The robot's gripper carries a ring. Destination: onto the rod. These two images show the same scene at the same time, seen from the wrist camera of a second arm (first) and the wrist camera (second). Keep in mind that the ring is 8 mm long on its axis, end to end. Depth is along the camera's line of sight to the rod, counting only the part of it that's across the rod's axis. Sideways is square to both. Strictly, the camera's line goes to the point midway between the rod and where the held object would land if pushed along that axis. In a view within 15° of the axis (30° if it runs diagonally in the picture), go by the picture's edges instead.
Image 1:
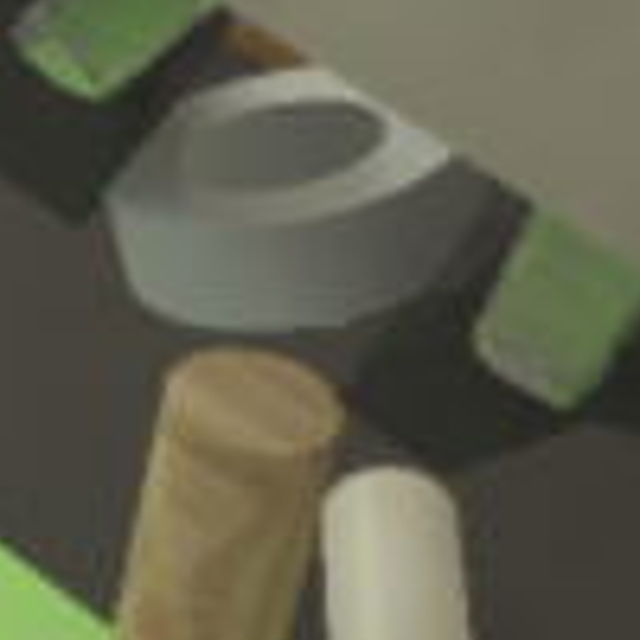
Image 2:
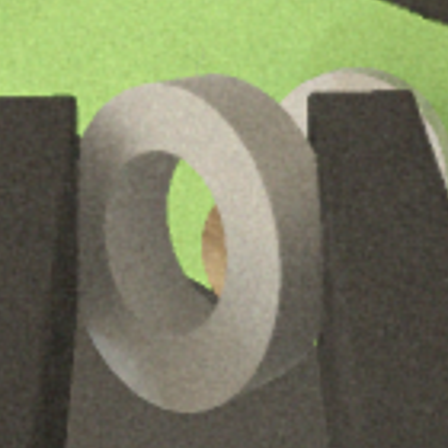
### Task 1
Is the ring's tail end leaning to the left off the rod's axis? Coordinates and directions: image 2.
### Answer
yes
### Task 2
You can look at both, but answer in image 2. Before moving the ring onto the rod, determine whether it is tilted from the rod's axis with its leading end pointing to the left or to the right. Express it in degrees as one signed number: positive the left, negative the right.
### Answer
-22
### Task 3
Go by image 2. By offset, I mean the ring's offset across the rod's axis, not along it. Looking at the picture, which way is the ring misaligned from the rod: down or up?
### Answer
Up
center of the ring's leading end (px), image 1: [305, 246]
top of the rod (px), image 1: [253, 400]
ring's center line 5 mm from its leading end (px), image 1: [291, 182]
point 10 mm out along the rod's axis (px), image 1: [280, 284]
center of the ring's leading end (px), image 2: [225, 221]
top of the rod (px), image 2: [260, 251]
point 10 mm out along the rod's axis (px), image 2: [228, 278]
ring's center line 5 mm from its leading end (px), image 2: [187, 233]
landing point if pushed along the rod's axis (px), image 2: [259, 197]
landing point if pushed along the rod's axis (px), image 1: [276, 368]
